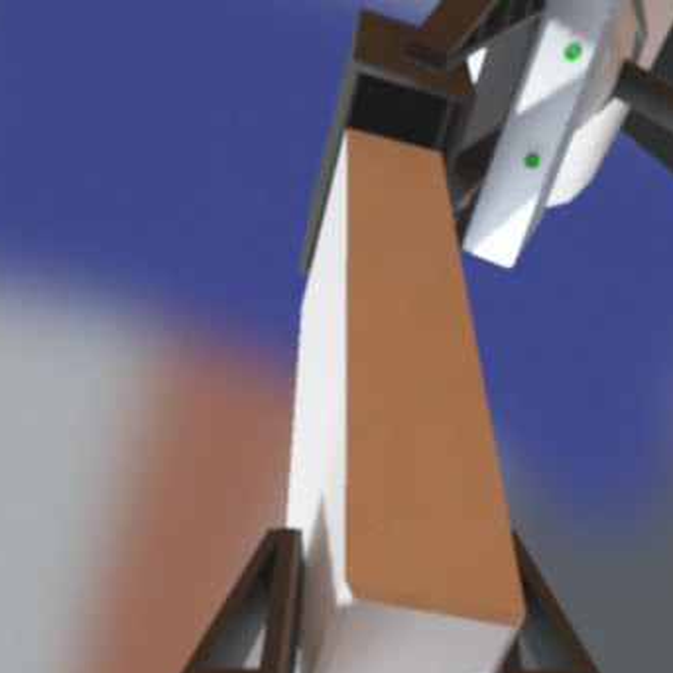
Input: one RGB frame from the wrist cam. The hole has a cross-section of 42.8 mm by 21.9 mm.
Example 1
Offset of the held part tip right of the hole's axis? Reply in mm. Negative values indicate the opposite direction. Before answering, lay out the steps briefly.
Tip at (368, 231), hole at (383, 189)
Gap along the axis ≈ 5.9 mm
Pushed straight in, it lands at (368, 221)
Its miss has a component of 13.1 px left
Scale that way ≈ 4.62 px/mm
Offset = 13.1 / 4.62 = 2.8 mm
Answer: -2.8
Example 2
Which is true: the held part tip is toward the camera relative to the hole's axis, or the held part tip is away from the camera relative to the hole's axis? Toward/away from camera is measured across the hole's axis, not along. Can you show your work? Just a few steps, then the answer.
Tip at (368, 231), hole at (383, 189)
Gap along the axis ≈ 5.9 mm
Pushed straight in, it lands at (368, 221)
Its miss has a component of 32.8 px away from the camera
Scale that way ≈ 4.55 px/mm
Offset = 32.8 / 4.55 = 7.2 mm
Answer: away
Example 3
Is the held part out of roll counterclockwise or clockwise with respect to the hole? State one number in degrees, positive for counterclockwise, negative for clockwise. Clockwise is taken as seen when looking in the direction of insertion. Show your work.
Across its tip, its midline runs from (328, 221) to (407, 240)
Matched to the hole, that would run from (328, 220) to (407, 241)
So it's rolled about 1° counterclockwise
Answer: 1
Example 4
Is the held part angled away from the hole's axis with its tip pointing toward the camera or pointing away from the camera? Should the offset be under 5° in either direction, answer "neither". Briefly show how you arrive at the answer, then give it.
If it were straight, the held part would be seen about 21° from end-on
It's seen about 24° from end-on
Its tail end leans 24 - 21 = 3° away from the camera, so its tip points toward the camera
Answer: neither
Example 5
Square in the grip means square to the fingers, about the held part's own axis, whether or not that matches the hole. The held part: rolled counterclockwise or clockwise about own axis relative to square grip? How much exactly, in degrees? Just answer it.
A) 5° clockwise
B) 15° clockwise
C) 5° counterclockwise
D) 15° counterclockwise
B
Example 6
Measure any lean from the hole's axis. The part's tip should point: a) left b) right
b
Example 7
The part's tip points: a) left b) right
a
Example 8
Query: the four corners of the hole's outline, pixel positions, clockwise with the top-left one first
(361, 72), (463, 104), (403, 292), (310, 266)
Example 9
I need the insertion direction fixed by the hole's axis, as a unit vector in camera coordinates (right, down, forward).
[0.01, -0.59, 0.81]
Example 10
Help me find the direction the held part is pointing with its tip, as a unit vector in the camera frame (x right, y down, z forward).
[-0.03, -0.64, 0.77]
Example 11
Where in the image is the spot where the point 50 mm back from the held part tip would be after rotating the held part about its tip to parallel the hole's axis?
(362, 334)
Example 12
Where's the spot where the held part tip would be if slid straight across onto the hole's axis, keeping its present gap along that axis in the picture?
(383, 198)
